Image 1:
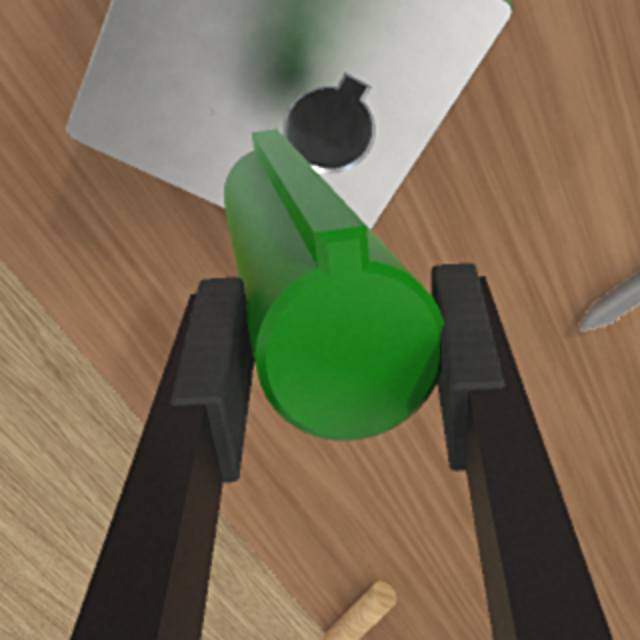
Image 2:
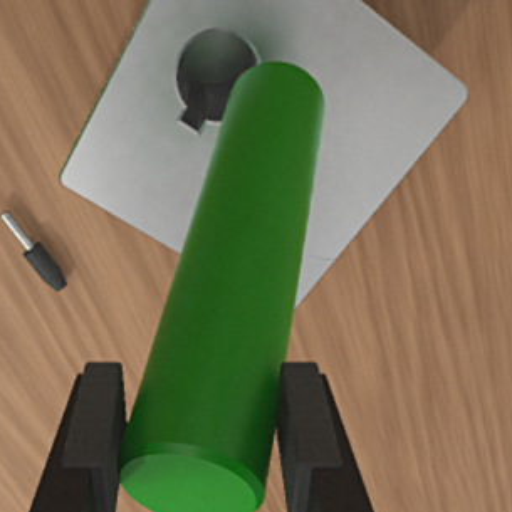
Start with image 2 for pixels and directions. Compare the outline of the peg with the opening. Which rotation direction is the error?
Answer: Counterclockwise

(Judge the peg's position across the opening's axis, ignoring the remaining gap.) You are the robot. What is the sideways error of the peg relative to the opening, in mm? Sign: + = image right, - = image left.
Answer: +14.0 mm

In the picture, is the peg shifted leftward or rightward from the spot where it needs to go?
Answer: It's shifted rightward.

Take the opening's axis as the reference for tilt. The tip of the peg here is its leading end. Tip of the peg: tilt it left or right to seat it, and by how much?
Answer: Left by 11.0°

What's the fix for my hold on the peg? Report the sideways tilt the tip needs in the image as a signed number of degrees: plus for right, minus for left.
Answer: -11.0°

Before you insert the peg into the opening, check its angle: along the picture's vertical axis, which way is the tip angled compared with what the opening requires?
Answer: Up

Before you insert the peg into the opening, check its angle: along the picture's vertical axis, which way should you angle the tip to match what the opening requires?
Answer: Down
